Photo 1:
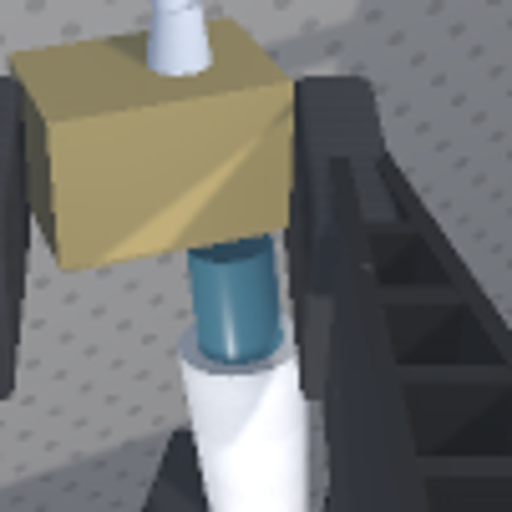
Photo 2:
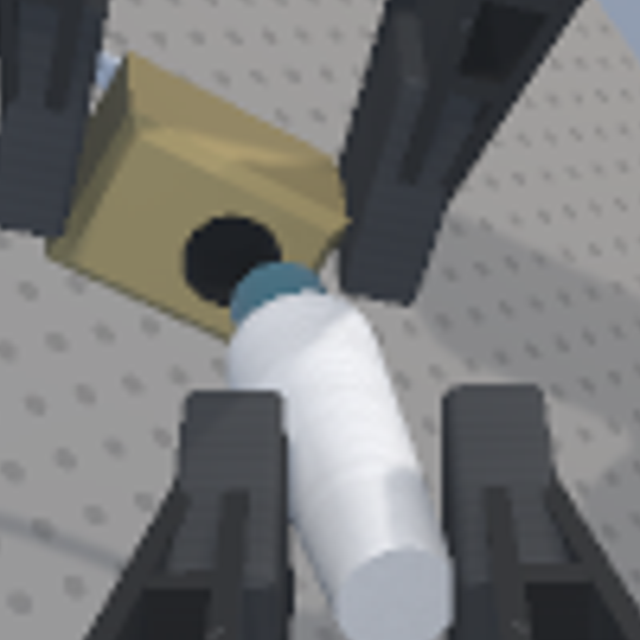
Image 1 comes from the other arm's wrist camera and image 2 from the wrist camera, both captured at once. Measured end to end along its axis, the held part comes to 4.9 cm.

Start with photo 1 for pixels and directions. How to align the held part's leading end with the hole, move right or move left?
Left
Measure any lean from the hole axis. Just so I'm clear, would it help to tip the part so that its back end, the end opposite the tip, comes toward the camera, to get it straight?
No
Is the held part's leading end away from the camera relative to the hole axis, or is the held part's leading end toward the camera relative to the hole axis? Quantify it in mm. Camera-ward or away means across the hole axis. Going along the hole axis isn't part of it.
Away, 1.4 mm
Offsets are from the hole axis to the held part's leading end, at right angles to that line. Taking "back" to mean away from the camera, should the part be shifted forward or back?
forward
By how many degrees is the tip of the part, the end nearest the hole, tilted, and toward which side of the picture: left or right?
4° to the left
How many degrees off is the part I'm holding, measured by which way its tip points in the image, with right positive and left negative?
-4°
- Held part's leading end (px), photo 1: (229, 242)
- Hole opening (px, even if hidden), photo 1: (185, 212)
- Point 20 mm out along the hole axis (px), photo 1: (191, 375)
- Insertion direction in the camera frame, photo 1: [-0.04, -0.89, -0.46]
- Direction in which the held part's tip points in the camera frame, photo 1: [-0.12, -0.91, -0.40]
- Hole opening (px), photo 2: (231, 261)
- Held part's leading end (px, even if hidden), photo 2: (279, 304)
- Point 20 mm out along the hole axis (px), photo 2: (247, 367)
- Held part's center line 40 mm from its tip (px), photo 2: (370, 532)
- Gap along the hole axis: 4.5 mm
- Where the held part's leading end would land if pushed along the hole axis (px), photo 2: (274, 282)
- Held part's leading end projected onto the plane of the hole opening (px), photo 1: (228, 204)
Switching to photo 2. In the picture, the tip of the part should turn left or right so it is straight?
right
